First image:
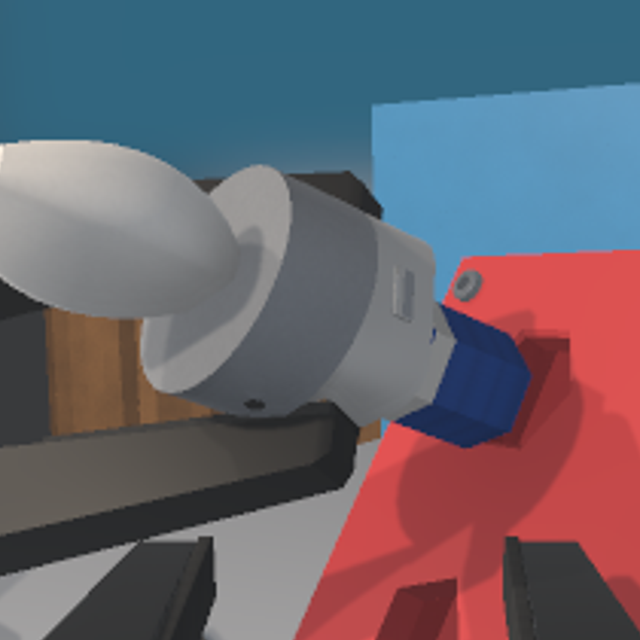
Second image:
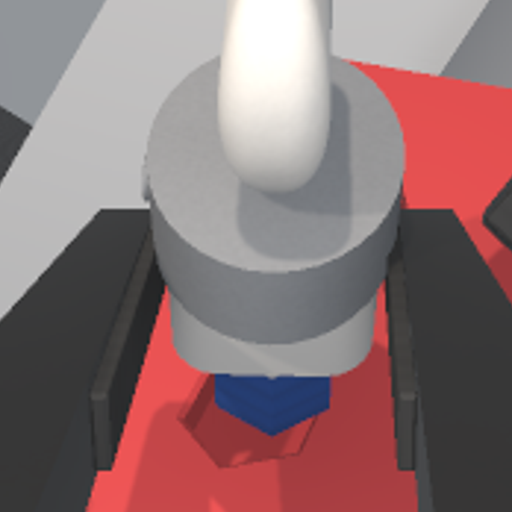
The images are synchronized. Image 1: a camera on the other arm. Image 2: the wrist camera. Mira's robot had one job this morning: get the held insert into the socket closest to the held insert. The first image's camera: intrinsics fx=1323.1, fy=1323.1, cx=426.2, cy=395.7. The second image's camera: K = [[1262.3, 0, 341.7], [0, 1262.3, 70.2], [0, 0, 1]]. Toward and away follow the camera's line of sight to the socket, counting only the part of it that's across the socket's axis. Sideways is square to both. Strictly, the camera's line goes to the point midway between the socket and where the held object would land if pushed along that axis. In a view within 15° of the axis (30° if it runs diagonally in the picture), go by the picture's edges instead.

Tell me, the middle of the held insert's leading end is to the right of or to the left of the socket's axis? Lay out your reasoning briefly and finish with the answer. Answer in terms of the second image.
Tip at [273, 382], socket at [253, 403]
Gap along the axis ≈ 4.8 mm
Pushed straight in, it lands at [278, 404]
Its miss has a component of 24.0 px to the right
Scale that way ≈ 7.71 px/mm
Offset = 24.0 / 7.71 = 3.1 mm
Answer: right

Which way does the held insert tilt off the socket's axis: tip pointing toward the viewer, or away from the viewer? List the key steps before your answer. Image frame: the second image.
Tip at [273, 382]
50 mm back along its center line: [277, 104]
If it were straight, that would be at [208, 86]
The difference has a component of 28.5 px toward the viewer
At about 6.29 px/mm, that's 28.5 / 6.29 = 4.5 mm
Its rear end leans asin(4.5 / 50) = 5° that way, so its tip points away from the viewer
Answer: away

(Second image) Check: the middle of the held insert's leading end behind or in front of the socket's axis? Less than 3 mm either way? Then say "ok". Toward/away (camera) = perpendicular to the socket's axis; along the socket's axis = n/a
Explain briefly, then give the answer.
The second image: tip at [273, 382], socket at [253, 403]
The first image: tip at [491, 393], socket at [521, 387]
Let g be the gap along the axis, d the offset away from the second image's camera, and s the offset to the right in the second image
s ≈ 3.1 mm
In the second image it looks 1.8 mm out along the axis: 0.6 g + 0.8 d - 0.01 s = 1.8
In the first image it looks 2.8 mm out along the axis: 0.81 g - 0.35 d - 0.47 s = 2.8
Solving: g = 4.7 mm, d = -1.2 mm
Answer: ok

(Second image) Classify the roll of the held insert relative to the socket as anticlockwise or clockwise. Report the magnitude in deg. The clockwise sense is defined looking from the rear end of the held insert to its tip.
anticlockwise, 22°

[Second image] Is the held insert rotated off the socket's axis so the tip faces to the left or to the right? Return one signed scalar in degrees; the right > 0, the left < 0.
-7

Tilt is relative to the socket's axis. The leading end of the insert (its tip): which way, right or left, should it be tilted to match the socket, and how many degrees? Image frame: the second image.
Right, 7°
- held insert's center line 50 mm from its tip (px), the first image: [162, 259]
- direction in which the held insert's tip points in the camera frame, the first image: [0.77, 0.30, 0.56]
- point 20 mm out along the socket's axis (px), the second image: [229, 304]
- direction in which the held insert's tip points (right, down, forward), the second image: [-0.04, 0.73, 0.68]
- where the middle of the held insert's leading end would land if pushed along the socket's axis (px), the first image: [516, 408]
